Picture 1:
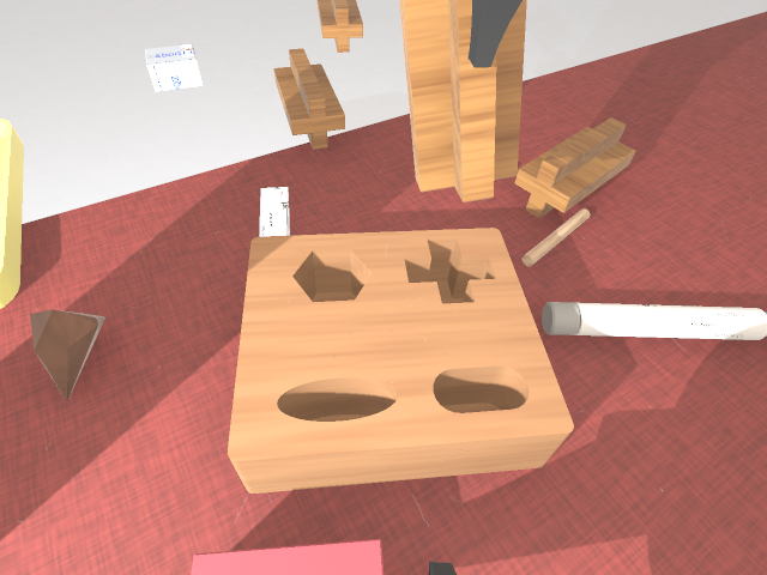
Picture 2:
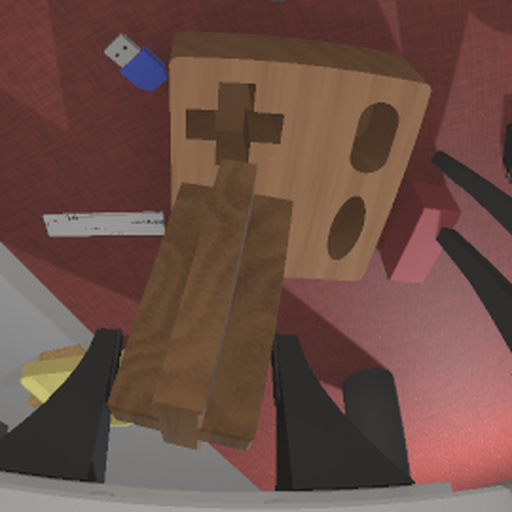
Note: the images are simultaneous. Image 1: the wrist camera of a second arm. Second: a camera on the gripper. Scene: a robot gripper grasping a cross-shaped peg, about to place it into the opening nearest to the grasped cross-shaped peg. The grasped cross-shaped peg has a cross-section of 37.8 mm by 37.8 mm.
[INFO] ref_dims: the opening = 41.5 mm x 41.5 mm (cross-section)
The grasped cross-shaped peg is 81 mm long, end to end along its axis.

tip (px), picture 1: [465, 178]
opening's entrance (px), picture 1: [449, 268]
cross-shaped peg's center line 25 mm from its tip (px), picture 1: [464, 115]
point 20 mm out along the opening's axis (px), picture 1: [456, 238]
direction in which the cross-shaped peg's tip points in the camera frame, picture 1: [0.13, 0.77, 0.62]
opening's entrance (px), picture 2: [234, 126]
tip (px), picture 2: [236, 200]
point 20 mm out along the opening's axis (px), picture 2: [237, 150]
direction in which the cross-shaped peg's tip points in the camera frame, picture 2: [0.27, -0.84, 0.47]
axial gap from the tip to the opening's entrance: 51 mm
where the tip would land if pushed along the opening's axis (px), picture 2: [230, 128]
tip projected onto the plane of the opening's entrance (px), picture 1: [446, 266]

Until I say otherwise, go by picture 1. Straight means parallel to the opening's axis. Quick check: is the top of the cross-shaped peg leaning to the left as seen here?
Yes.

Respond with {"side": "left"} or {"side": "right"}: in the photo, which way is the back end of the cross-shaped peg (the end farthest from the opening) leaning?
{"side": "left"}

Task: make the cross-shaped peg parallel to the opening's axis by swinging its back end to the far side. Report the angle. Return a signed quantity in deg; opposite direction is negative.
-7.9

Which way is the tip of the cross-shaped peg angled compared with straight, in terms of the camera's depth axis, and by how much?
Toward the camera, 7.9°

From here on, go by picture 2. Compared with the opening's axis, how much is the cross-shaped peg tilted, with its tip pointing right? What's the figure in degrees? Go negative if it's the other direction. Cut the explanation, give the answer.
+12.5

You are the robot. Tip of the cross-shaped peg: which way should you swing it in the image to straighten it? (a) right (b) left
b

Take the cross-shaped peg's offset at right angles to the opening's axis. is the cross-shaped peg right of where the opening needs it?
no

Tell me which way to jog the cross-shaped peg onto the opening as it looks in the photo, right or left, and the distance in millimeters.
Right, 2 millimeters
